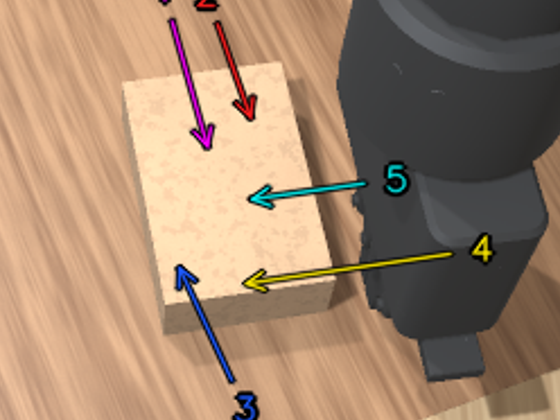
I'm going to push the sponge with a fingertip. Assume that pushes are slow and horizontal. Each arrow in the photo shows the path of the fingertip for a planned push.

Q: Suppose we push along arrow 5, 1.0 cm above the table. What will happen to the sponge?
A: It slides along with almost no turn.
